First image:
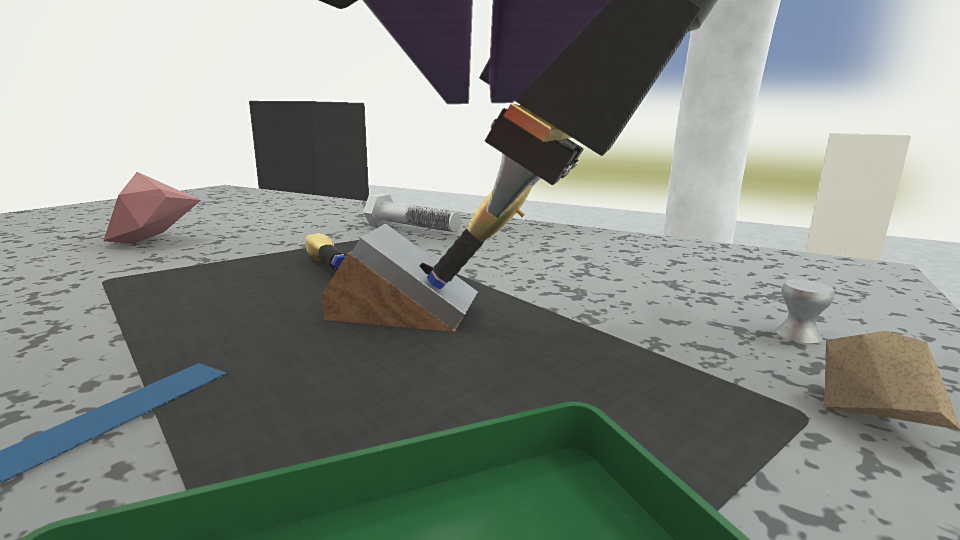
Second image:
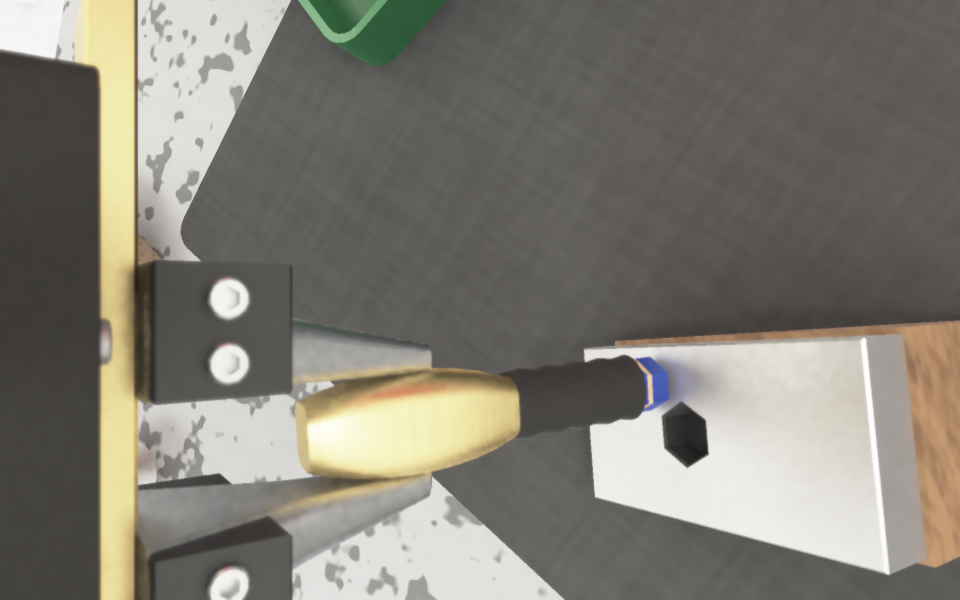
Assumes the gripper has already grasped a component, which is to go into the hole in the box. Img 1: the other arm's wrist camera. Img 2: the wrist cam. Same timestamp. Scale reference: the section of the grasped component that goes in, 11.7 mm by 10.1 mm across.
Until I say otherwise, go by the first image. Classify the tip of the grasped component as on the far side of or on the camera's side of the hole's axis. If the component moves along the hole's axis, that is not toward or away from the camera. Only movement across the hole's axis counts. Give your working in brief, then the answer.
The first image: tip at x=434, y=282, hole at x=429, y=270
The second image: tip at x=652, y=383, hole at x=684, y=434
Let g be the gap along the axis, d the offset away from the first image's camera, and s the offset to the right in the first image
s ≈ 6.6 mm
In the first image it looks -3.7 mm out along the axis: 0.92 g + 0.4 d = -3.7
In the second image it looks -11.7 mm across the axis (down is positive): 0.99 d - 0.17 s = -11.7
Solving: g = 0.6 mm, d = -10.7 mm
=> camera's side

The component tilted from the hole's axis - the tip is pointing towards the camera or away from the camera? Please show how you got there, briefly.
Tip at x=434, y=282
30 mm back along its center line: x=469, y=242
If it were straight, that would be at x=465, y=240
The difference has a component of 0.5 px away from the camera
At about 0.6 px/mm, that's 0.5 / 0.6 = 0.8 mm
Its back end leans asin(0.8 / 30) = 2° that way, so its tip points towards the camera
=> towards

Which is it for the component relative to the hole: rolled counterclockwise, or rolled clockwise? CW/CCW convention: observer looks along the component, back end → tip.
clockwise

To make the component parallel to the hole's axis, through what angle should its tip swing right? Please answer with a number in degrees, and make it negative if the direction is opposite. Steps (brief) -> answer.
Tip at x=434, y=282
30 mm back along its center line: x=469, y=242
If it were straight, that would be at x=465, y=240
The difference has a component of 4.6 px right
At about 1.89 px/mm, that's 4.6 / 1.89 = 2.4 mm
Its back end leans asin(2.4 / 30) = 5° that way, so its tip points left
=> +5
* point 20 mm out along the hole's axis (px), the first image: x=448, y=243
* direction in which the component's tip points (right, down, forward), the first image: [-0.63, 0.71, 0.31]
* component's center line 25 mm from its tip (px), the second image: x=554, y=398
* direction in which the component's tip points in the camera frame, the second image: [0.90, -0.06, 0.44]
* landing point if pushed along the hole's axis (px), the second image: x=654, y=382
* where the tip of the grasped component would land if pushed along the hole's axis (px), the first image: x=434, y=283

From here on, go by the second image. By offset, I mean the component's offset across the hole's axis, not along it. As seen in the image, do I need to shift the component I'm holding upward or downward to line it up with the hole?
downward

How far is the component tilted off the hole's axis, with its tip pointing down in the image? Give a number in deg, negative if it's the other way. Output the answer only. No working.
-1
